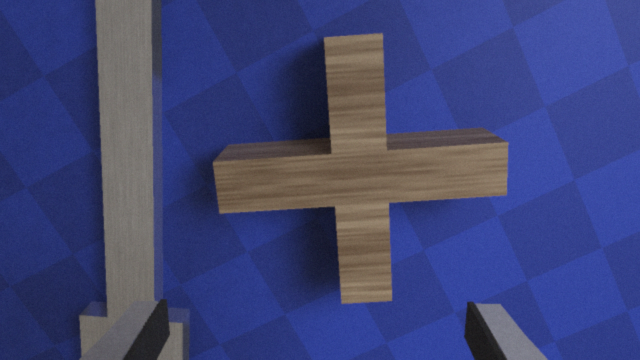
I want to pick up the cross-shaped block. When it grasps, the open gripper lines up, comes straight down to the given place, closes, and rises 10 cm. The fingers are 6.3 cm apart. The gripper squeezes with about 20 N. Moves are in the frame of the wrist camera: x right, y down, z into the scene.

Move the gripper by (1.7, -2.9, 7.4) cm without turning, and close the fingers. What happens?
A finger hits the cross-shaped block on the way in.
